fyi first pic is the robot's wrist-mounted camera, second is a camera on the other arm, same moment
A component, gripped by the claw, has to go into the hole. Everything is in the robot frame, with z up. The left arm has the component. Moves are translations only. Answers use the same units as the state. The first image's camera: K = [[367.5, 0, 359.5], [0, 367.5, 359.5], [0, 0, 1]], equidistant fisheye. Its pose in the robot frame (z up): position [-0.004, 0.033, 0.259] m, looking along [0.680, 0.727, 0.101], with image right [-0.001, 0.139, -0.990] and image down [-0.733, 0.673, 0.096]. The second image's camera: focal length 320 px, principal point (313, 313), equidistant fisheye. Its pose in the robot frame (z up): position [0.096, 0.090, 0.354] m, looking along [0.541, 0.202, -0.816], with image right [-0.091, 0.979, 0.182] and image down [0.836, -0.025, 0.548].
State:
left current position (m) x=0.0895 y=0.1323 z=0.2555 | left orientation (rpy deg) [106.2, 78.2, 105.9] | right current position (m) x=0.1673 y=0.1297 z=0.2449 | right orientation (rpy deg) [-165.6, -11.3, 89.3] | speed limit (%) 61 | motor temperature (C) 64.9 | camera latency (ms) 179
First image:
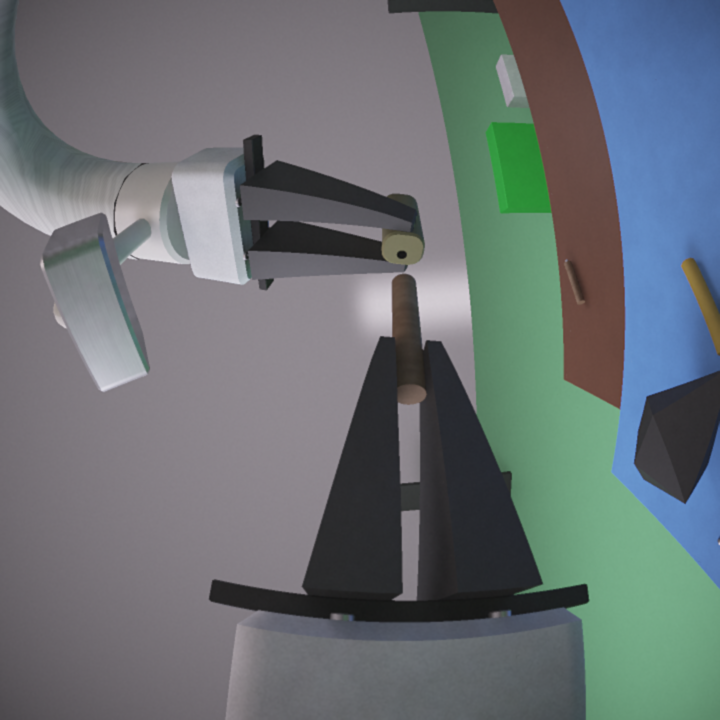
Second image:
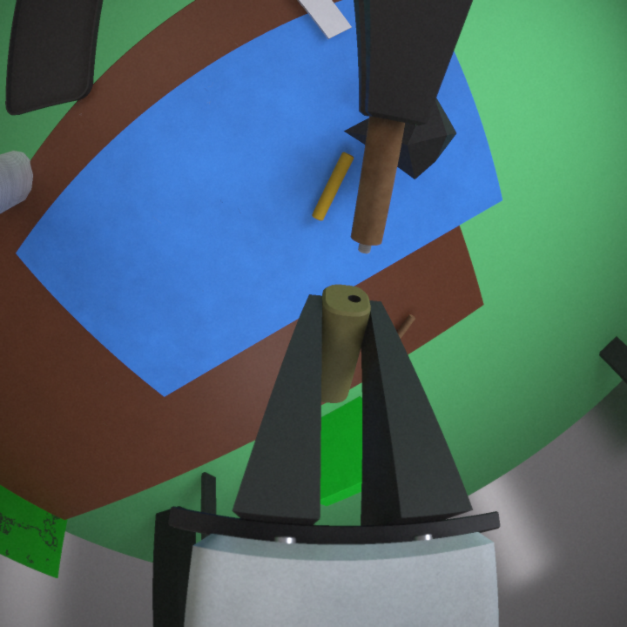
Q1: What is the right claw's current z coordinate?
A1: 0.2449 m

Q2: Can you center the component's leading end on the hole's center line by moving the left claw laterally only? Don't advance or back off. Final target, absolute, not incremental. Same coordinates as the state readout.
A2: x=0.0895 y=0.1323 z=0.2555
